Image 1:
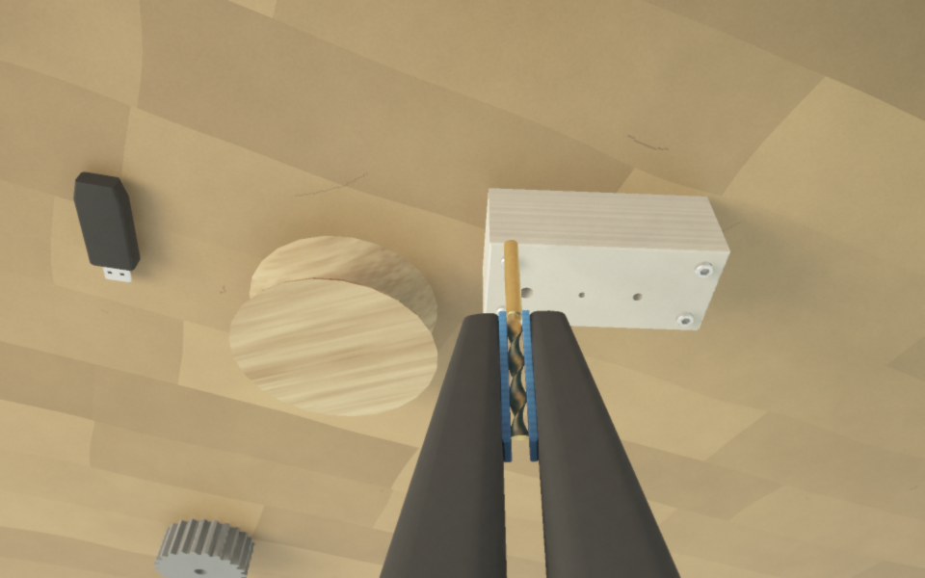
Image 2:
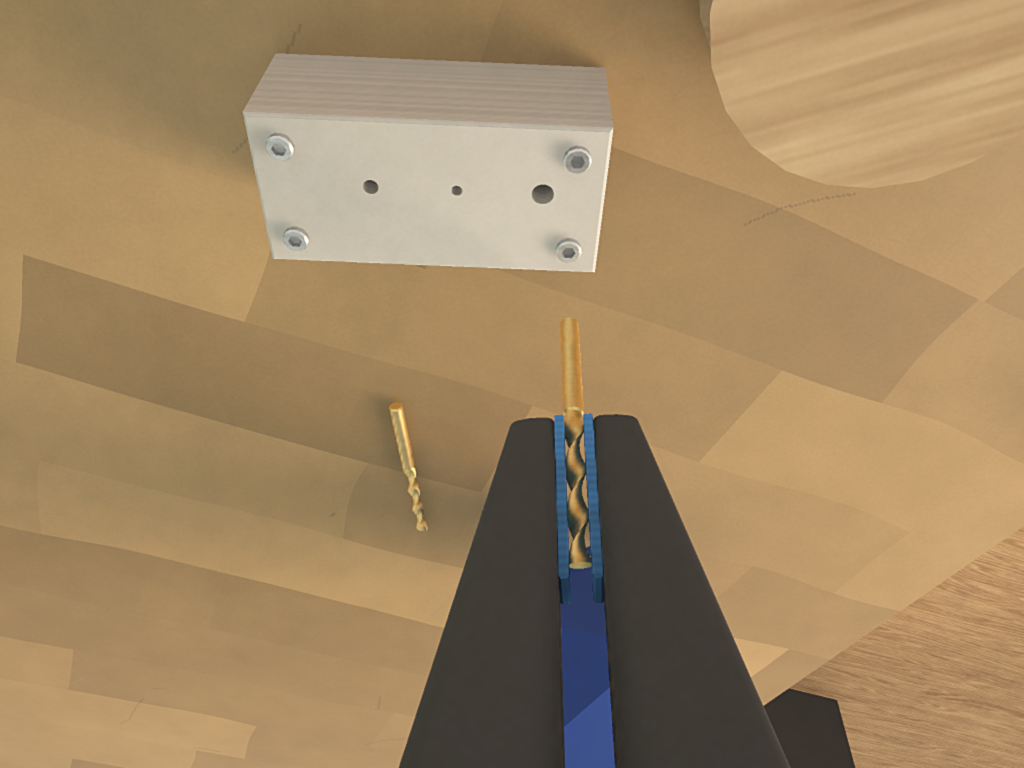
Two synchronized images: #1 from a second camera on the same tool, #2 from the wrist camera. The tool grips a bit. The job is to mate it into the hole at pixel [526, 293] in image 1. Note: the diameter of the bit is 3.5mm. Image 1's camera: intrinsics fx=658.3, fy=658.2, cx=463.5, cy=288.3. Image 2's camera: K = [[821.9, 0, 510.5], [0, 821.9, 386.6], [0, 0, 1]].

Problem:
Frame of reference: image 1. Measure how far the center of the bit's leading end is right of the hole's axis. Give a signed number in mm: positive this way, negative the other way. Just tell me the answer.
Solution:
-3.1
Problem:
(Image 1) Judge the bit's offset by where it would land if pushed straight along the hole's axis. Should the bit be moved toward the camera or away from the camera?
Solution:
away from the camera
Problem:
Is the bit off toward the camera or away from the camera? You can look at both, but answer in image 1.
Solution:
toward the camera
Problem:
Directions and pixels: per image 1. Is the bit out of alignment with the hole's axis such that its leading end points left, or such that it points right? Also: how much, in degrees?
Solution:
0°
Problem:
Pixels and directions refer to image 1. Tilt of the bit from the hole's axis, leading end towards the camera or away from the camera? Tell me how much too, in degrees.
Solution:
0°
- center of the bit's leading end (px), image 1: (510, 244)
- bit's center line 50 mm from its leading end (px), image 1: (519, 420)
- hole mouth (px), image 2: (542, 194)
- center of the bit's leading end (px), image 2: (569, 323)
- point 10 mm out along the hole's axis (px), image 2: (542, 226)
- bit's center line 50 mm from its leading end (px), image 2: (579, 543)
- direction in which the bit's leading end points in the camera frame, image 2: [0.02, -0.69, 0.72]
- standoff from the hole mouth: 7.5 mm
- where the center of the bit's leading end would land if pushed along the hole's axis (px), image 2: (568, 299)
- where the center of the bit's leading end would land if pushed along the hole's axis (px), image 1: (509, 224)
